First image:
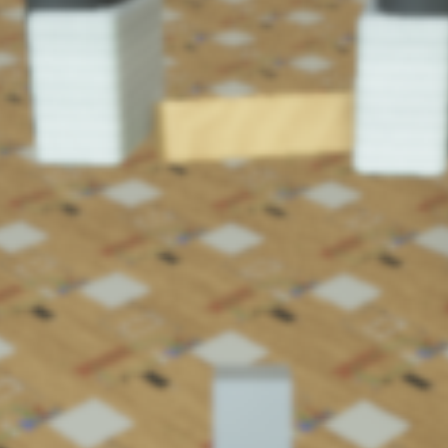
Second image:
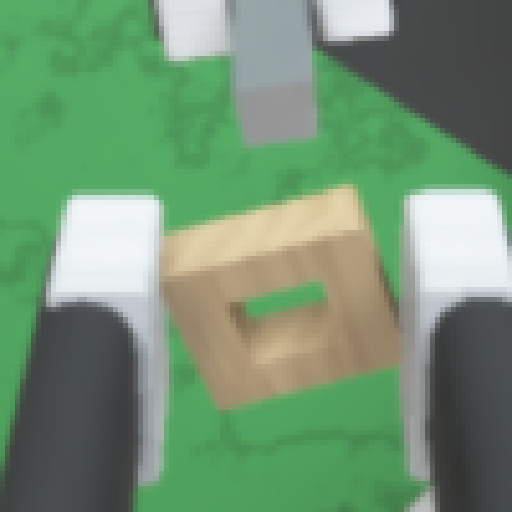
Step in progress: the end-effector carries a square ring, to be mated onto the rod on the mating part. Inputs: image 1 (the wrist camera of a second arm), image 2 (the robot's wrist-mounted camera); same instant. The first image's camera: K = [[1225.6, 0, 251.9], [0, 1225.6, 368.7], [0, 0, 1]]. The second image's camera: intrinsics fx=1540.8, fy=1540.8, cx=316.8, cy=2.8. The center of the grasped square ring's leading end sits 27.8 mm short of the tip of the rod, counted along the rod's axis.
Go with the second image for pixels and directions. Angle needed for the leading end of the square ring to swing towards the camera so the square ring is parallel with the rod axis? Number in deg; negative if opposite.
1

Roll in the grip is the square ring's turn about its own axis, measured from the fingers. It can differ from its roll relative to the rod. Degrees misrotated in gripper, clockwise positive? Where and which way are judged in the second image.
-16°

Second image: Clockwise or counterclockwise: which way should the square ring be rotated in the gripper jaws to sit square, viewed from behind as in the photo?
Clockwise

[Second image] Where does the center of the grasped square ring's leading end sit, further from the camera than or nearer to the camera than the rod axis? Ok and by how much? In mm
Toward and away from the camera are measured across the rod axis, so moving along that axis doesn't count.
0 mm

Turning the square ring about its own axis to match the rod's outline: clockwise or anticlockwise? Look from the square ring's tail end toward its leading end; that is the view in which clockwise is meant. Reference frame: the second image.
Clockwise

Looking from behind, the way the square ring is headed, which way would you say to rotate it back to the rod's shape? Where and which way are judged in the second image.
Clockwise.
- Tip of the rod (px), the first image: [252, 372]
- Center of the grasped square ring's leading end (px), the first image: [252, 153]
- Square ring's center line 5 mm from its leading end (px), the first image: [250, 112]
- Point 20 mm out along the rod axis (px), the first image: [252, 216]
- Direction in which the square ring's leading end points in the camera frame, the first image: [0.05, 0.97, 0.22]
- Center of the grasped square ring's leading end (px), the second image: [281, 278]
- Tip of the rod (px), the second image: [275, 114]
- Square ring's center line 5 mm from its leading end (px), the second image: [285, 311]
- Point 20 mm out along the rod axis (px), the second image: [280, 227]
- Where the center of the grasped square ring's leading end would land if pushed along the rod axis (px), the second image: [276, 116]
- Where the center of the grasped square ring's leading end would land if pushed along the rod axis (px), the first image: [252, 371]

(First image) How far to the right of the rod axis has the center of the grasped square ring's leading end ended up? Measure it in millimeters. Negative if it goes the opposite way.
0

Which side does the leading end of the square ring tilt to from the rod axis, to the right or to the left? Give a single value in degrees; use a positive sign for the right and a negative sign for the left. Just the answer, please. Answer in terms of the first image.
3

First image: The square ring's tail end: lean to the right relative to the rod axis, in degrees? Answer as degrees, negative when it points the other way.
-3
